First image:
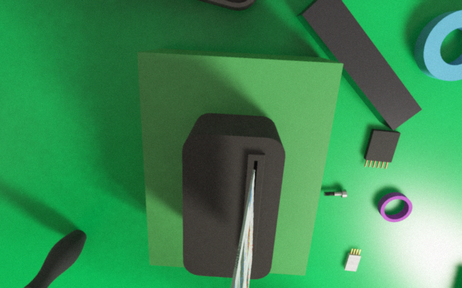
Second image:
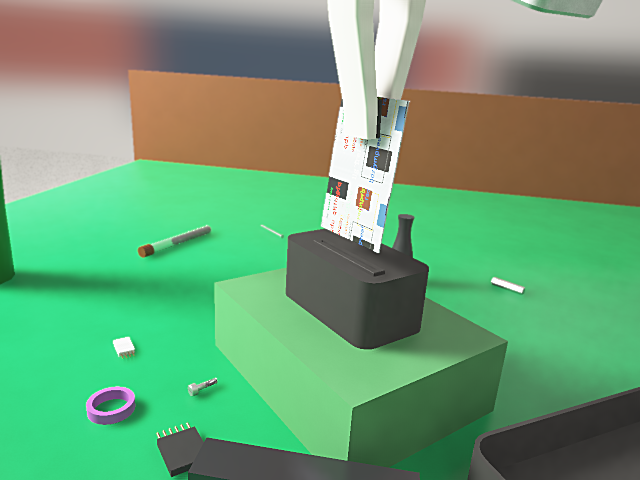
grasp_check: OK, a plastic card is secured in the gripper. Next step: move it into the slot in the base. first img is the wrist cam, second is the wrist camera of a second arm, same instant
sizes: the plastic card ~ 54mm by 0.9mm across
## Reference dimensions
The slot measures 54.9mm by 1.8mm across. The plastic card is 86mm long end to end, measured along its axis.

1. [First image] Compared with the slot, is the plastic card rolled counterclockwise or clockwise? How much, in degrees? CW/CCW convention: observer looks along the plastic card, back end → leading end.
counterclockwise, 3°
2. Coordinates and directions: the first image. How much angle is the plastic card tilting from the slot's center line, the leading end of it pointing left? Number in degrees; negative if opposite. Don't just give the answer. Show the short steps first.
Leading end at [252, 217]
30 mm back along its center line: [246, 258]
If it were straight, that would be at [254, 259]
The difference has a component of 8.0 px left
At about 2.4 px/mm, that's 8.0 / 2.4 = 3.3 mm
Its back end leans asin(3.3 / 30) = 6° that way, so its leading end points right
Answer: -6
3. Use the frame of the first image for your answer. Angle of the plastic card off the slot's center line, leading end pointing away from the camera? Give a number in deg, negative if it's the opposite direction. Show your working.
If it were straight, the plastic card would be seen about 35° from end-on
It's seen about 34° from end-on
Its back end leans 35 - 34 = 1° closer to the camera, so its leading end points farther from the camera
Answer: 1
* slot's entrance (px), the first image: [251, 206]
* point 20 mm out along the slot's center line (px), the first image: [253, 229]
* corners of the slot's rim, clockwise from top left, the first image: [254, 161], [257, 161], [249, 246], [246, 246]
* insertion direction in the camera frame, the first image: [0.04, -0.35, 0.94]
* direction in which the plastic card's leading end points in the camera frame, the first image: [0.15, -0.34, 0.93]
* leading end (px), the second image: [348, 239]
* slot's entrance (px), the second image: [347, 254]
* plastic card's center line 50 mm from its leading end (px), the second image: [362, 158]
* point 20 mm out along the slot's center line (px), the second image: [349, 223]
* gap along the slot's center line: 10.1 mm
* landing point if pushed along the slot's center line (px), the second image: [347, 254]
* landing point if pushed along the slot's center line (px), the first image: [251, 206]
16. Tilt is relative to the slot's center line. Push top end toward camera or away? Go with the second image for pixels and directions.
toward
